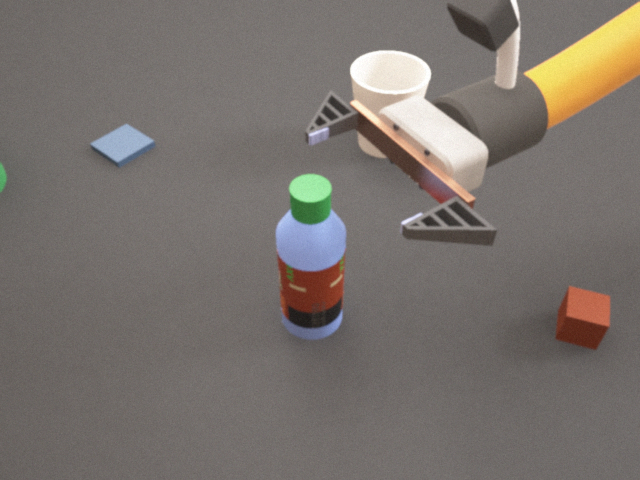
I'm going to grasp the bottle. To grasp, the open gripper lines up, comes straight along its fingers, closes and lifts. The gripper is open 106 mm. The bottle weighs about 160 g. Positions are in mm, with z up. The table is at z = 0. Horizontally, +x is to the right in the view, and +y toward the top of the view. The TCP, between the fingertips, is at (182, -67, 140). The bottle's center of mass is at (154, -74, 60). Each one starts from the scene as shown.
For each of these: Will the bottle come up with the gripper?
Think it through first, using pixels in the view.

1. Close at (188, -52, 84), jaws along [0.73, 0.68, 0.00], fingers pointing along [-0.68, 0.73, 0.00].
Open fingertips: (304, 260) and (402, 192)
Their height above the table: 84 mm
Way in: a finger hits the bottle at (316, 274).
Answer: No

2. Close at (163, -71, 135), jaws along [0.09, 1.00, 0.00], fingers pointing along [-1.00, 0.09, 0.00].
Open fingertips: (315, 247) and (329, 143)
Their height above the table: 135 mm
Way in: clear.
The fingers overlap it by 6 mm from their tips.
They meet a corner or a slope.
That's too steep for friction to hold.
Answer: No
